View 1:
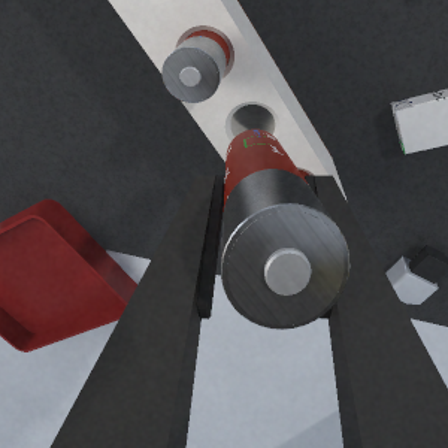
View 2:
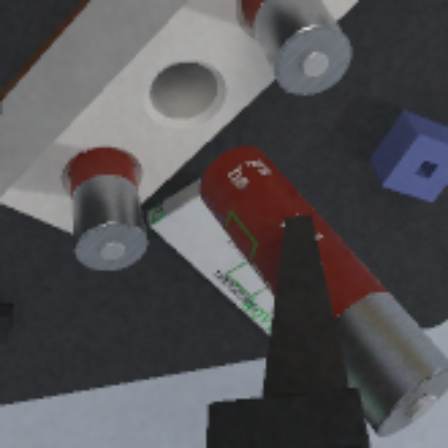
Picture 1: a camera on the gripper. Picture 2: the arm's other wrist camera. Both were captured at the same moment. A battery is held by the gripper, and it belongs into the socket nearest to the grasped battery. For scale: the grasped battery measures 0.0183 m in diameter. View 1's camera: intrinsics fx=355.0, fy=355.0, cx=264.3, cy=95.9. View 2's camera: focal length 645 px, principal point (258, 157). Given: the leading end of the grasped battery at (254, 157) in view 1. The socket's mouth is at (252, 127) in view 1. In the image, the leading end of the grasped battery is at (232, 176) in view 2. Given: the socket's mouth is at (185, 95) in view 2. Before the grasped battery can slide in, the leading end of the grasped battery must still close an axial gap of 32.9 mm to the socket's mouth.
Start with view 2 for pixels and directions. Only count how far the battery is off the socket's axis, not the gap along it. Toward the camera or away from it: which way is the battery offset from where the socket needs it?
Away
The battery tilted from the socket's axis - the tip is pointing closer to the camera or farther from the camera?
Closer
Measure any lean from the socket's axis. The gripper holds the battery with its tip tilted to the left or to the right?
The tip is tilted to the left.
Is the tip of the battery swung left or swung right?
It's swung left.
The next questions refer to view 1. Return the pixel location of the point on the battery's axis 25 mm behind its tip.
(261, 180)
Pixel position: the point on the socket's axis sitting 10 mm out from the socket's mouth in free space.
(251, 138)
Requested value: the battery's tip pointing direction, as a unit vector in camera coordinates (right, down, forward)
[-0.10, -0.07, 0.99]
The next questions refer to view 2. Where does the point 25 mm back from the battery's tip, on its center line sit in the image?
(291, 248)
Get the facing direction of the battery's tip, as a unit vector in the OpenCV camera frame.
[-0.53, -0.60, 0.60]
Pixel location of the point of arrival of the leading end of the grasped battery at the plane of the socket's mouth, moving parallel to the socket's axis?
(204, 95)
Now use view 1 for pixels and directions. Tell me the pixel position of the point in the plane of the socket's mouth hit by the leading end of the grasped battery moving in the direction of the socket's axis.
(256, 116)
